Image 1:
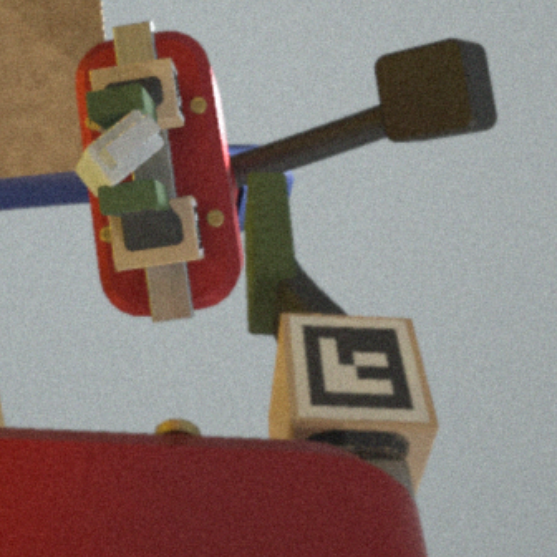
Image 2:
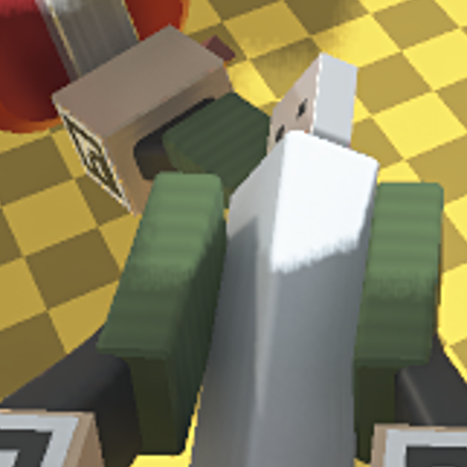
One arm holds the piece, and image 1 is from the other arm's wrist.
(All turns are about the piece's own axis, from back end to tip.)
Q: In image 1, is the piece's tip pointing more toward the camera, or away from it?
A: toward
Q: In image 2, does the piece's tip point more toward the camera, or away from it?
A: away
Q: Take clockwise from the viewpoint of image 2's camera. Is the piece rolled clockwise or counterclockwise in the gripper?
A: clockwise
